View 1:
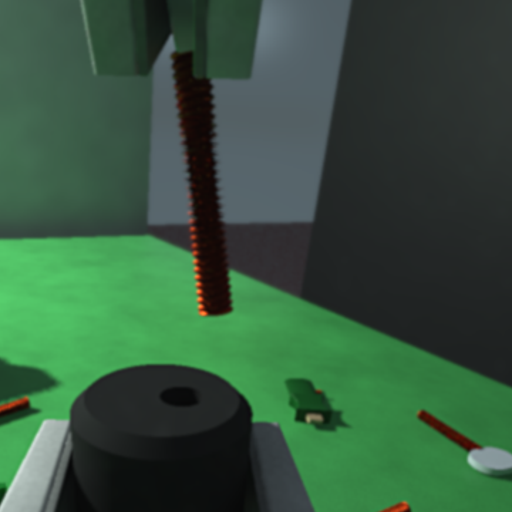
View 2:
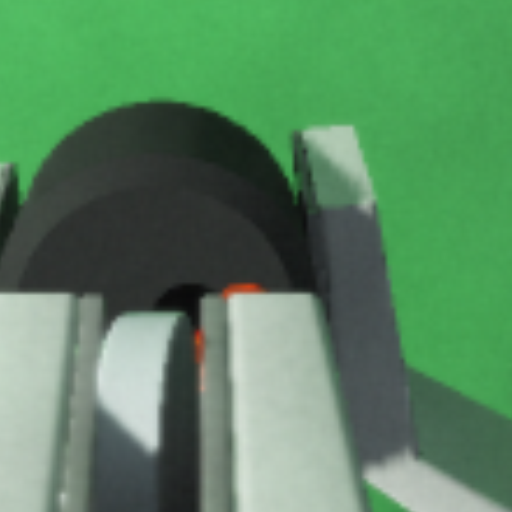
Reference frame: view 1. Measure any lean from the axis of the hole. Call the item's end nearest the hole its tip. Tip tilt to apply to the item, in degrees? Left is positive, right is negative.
+9°

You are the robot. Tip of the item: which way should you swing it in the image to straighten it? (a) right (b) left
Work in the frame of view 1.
b

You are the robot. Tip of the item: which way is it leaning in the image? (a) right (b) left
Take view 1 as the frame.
a

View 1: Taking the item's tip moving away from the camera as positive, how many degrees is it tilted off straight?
-4°

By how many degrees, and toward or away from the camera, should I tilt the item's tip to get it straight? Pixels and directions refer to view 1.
4 degrees, away from the camera.

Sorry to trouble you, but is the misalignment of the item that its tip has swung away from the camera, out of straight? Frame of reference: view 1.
No

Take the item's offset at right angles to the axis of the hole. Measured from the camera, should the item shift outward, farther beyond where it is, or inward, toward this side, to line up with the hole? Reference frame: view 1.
Inward

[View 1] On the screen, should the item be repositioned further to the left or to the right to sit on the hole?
It should be repositioned further to the left.

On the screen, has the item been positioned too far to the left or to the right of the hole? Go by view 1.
It has been positioned too far to the right.
